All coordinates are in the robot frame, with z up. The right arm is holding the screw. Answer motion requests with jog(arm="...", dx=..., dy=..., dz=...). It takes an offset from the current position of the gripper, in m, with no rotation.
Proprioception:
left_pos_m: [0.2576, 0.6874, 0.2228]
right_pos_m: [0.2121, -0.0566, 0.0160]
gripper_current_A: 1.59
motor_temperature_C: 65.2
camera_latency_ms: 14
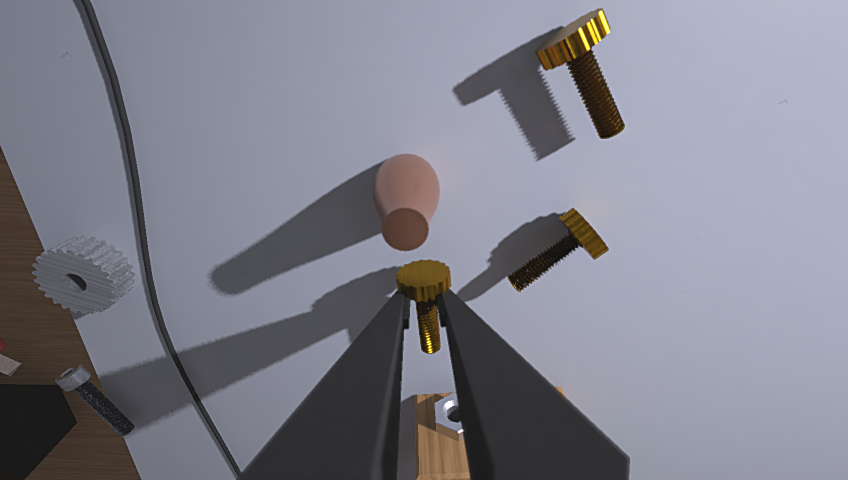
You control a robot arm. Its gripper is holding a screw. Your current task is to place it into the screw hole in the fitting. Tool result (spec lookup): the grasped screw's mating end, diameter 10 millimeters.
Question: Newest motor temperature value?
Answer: 65.2 C
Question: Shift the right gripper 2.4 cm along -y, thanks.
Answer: jog(arm="right", dx=0.0000, dy=-0.0240, dz=0.0000)
